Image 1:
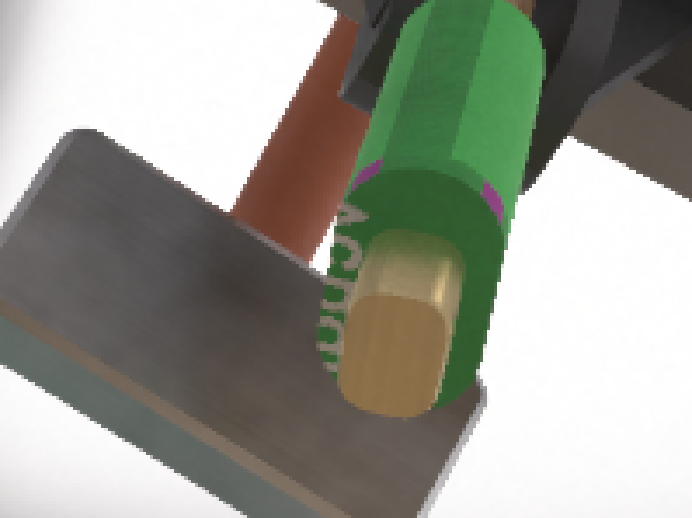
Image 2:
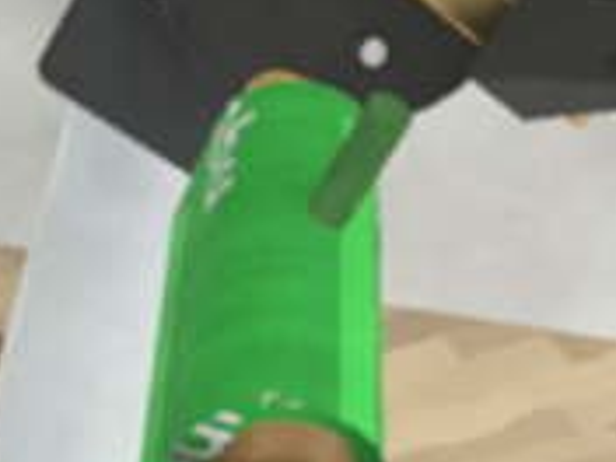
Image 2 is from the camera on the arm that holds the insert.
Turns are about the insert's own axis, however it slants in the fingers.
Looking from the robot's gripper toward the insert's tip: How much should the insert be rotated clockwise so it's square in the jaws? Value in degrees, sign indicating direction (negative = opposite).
-19
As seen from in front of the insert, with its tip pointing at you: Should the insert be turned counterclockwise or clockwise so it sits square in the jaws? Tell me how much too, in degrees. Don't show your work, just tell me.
Clockwise, 19 deg
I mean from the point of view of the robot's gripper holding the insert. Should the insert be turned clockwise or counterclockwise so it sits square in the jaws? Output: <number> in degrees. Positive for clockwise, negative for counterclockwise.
-19
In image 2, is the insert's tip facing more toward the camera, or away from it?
Away
